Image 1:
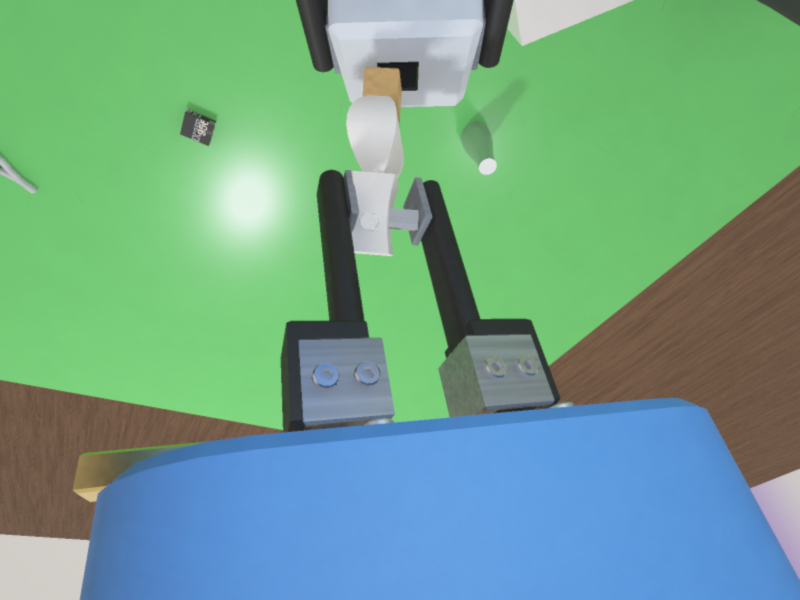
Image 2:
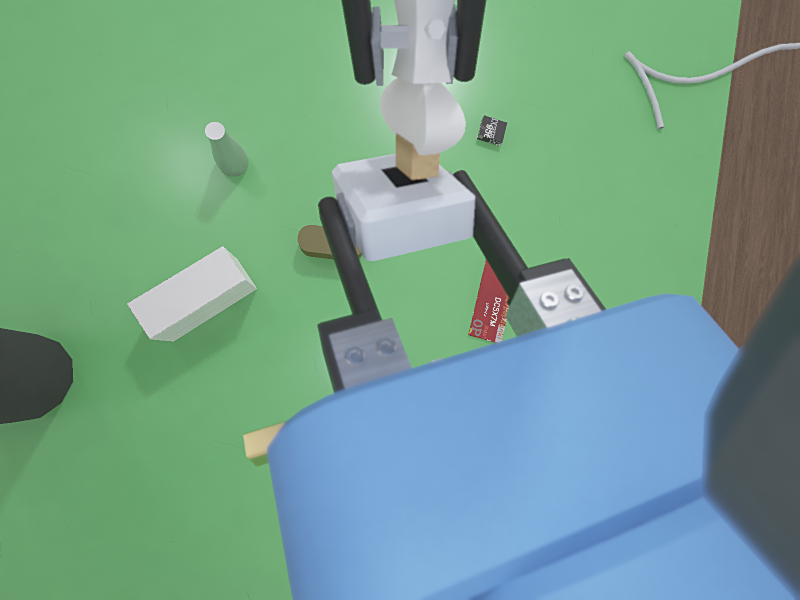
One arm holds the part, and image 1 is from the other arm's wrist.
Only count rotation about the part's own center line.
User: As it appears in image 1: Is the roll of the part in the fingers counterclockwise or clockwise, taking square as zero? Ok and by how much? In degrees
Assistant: Counterclockwise, 22°

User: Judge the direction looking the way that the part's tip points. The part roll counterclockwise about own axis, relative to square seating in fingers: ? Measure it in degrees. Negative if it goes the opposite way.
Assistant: 22
